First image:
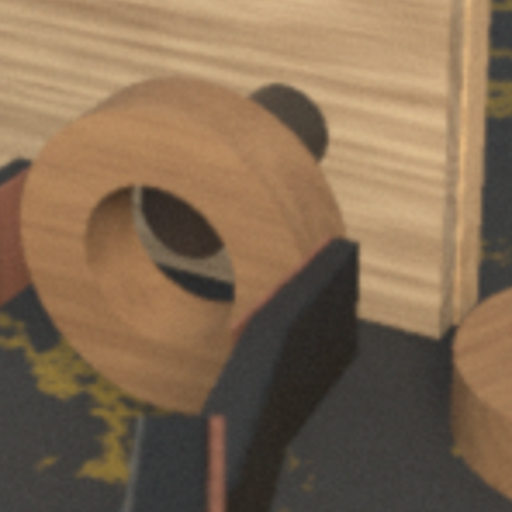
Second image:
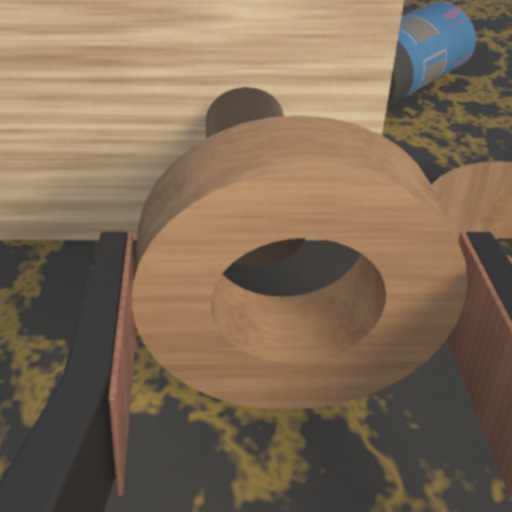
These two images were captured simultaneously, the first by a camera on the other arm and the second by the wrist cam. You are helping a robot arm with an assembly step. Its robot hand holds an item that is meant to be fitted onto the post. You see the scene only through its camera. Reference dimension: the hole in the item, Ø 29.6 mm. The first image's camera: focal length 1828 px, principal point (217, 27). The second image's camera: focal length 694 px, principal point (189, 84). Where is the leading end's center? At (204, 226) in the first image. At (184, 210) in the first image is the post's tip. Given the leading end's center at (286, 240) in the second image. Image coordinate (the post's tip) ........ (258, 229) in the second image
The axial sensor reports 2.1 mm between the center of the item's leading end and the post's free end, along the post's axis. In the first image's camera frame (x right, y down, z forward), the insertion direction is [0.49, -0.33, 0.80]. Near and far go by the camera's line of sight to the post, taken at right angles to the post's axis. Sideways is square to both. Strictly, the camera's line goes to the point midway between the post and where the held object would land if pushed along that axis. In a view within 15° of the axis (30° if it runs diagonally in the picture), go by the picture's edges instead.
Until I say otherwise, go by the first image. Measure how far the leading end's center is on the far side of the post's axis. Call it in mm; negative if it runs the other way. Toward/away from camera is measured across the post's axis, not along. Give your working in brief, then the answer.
The first image: leading end at (204, 226), post at (184, 210)
The second image: leading end at (286, 240), post at (258, 229)
Let g be the gap along the axis, d the offset away from the first image's camera, and s the offset downward in the first image
s ≈ 4.3 mm
In the first image it looks -0.9 mm out along the axis: 0.65 g + 0.76 d - 0.01 s = -0.9
In the second image it looks 5.0 mm across the axis (right is positive): -0.79 d + 0.61 s = 5.0
Solving: g = 2.2 mm, d = -3.0 mm
Answer: -3.0
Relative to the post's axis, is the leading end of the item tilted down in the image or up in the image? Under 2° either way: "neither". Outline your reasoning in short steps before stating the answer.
Leading end at (204, 226)
10 mm back along its center line: (175, 251)
If it were straight, that would be at (175, 251)
The difference has a component of 0.1 px down in the image
At about 5.9 px/mm, that's 0.1 / 5.9 = 0.0 mm
Its tail end leans asin(0.0 / 10) = 0° that way
Answer: neither
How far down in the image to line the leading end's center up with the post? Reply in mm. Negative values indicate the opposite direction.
-4.3
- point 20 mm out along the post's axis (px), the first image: (124, 260)
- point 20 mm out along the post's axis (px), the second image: (268, 311)
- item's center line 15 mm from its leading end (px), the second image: (297, 301)
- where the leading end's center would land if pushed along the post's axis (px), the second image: (285, 233)
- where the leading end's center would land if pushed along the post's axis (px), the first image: (210, 221)
